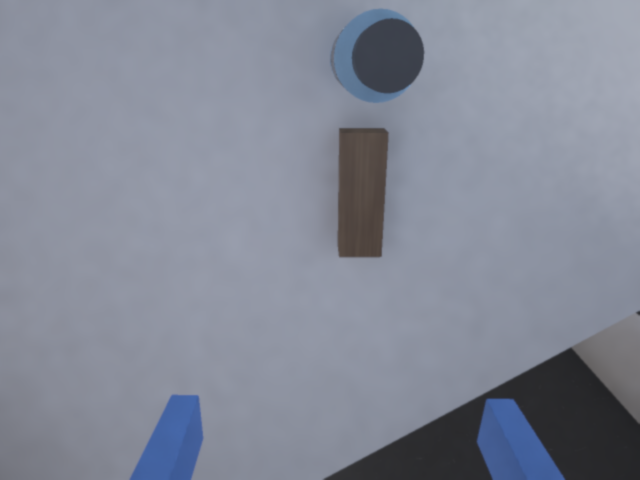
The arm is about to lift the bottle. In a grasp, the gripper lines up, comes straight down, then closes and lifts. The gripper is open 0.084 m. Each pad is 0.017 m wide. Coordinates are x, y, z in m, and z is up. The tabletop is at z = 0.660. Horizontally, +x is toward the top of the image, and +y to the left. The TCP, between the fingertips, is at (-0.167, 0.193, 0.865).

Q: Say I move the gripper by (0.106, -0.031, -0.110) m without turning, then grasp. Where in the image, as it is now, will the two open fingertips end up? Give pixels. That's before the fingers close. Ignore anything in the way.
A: (308, 40) and (497, 46)

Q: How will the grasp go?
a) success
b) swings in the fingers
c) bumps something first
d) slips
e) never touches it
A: a

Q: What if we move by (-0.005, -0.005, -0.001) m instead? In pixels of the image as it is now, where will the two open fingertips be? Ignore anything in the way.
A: (220, 426) and (494, 429)

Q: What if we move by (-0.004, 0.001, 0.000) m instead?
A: (198, 427) and (475, 431)

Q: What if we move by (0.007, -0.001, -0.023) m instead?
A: (218, 350) and (464, 354)

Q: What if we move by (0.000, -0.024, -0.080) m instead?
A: (295, 287) and (472, 290)

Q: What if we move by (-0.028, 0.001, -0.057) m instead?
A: (237, 368) and (425, 371)

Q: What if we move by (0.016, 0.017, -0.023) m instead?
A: (160, 328) and (412, 332)

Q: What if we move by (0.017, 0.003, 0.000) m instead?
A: (186, 372) and (481, 376)
